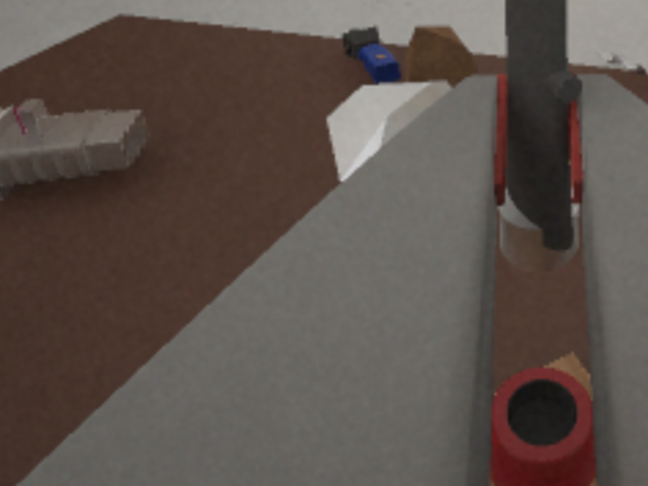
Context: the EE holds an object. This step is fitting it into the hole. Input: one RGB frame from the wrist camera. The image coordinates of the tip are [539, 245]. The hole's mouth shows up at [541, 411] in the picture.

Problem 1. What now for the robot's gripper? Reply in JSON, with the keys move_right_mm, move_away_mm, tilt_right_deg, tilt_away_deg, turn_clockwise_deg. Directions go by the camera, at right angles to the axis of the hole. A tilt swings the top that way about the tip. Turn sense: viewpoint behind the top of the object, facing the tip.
{"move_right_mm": 0.0, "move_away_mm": 0.0, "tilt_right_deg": 0, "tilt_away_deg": 0, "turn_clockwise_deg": 0}
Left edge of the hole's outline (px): [507, 411]
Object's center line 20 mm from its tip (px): [537, 140]
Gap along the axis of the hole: 4.1 cm
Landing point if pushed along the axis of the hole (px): [541, 411]
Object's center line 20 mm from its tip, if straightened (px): [537, 140]
